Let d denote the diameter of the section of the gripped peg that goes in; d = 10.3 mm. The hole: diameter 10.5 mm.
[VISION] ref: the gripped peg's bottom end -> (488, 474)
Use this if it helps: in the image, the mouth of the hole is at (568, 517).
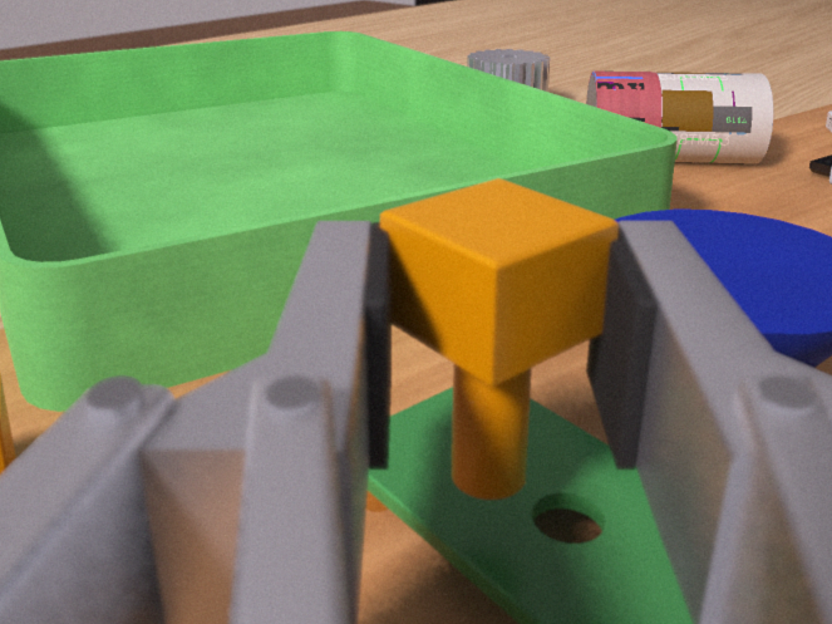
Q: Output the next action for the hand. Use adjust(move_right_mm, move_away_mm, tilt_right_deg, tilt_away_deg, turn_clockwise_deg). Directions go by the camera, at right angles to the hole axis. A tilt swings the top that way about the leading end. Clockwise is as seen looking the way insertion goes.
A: adjust(11.5, 4.0, 0, 0, 0)
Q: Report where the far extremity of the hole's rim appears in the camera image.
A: (567, 493)
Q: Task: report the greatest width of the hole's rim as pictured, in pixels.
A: 74
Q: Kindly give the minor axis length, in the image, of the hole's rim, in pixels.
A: 49
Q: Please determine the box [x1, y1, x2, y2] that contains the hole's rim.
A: [531, 492, 605, 543]
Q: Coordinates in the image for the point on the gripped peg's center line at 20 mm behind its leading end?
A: (493, 348)
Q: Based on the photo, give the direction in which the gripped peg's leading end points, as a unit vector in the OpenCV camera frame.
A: [0.00, 0.94, 0.33]
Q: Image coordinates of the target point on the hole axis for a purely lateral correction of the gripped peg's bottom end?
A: (572, 465)
